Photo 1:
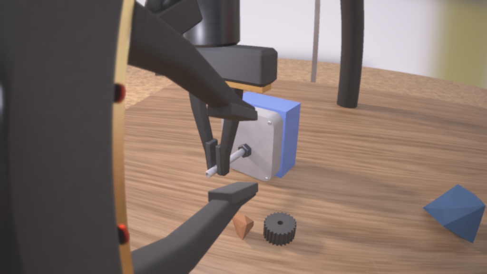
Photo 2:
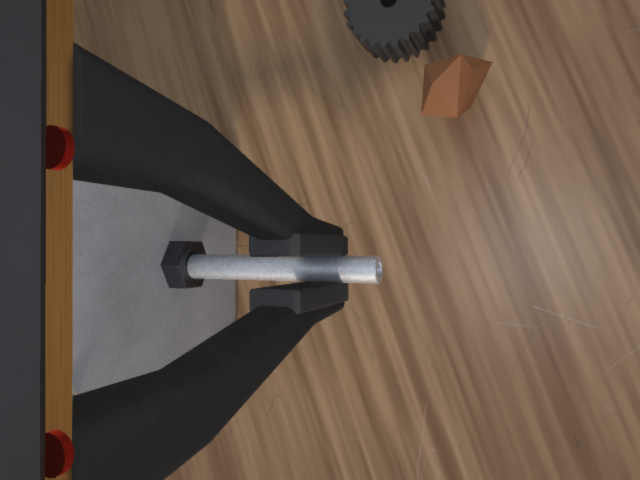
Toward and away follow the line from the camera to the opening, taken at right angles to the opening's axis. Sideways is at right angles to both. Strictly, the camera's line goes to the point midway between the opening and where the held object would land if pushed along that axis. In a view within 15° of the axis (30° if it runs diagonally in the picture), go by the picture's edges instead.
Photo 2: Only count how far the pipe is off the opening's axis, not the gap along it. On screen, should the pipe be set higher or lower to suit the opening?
higher
